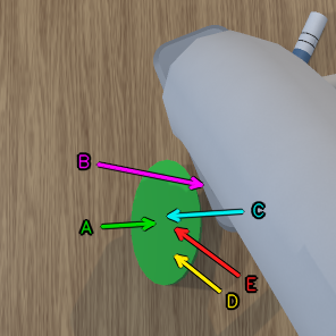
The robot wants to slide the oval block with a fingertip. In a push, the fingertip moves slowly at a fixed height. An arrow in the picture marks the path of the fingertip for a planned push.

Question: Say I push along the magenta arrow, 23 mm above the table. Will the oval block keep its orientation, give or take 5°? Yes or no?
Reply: No
